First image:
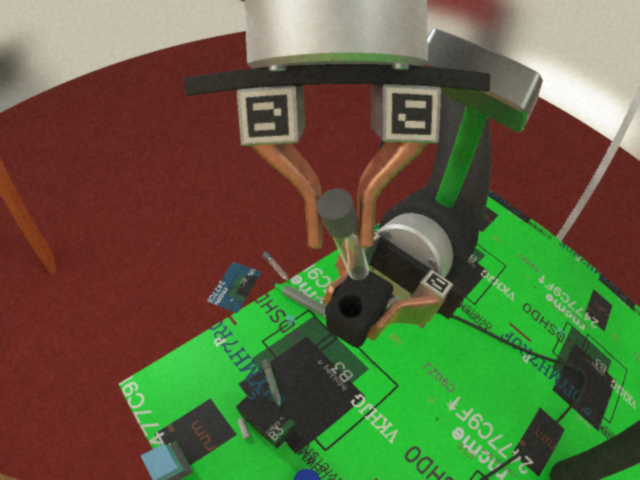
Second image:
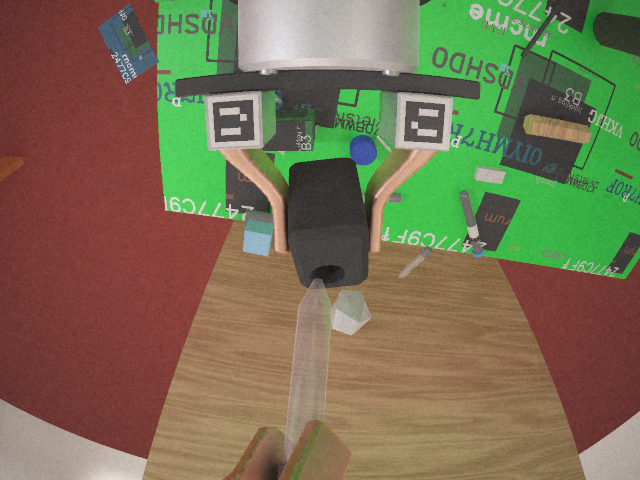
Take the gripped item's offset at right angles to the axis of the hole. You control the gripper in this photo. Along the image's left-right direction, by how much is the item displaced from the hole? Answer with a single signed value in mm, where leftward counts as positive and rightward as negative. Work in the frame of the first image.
-2.6 mm

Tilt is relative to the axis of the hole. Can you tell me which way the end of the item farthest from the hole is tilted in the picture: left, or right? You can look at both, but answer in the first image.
Left

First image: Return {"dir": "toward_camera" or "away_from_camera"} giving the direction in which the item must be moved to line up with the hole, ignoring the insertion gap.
{"dir": "toward_camera"}

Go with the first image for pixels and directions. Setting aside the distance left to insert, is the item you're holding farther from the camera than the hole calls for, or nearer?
Farther

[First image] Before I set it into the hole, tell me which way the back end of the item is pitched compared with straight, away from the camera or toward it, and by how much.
Toward the camera by 4°
